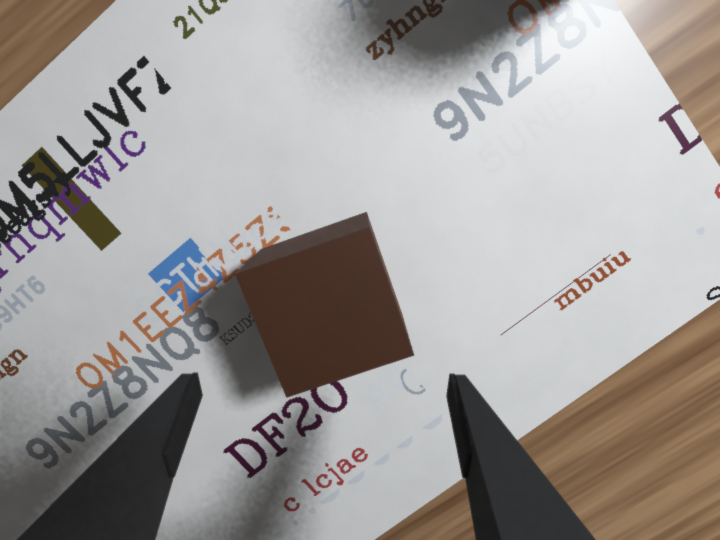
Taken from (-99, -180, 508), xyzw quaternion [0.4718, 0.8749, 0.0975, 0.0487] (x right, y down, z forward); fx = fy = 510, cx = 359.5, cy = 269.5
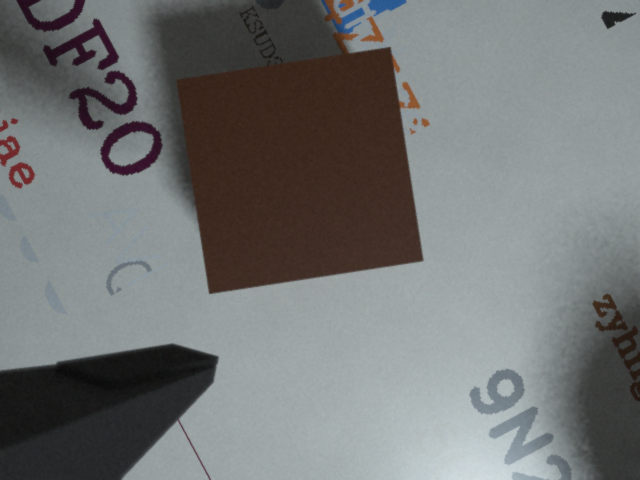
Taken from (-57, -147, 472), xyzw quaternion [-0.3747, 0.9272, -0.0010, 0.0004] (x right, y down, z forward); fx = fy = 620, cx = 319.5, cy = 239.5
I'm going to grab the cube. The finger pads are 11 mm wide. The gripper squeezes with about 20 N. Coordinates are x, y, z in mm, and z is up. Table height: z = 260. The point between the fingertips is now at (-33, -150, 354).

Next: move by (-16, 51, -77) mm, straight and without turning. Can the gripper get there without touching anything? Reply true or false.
false

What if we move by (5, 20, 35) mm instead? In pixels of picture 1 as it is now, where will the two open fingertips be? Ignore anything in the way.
(218, 495) and (520, 495)

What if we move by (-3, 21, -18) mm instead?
(270, 386) and (490, 386)

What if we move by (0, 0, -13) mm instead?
(211, 367) and (441, 368)

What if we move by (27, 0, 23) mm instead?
(131, 489) and (406, 490)
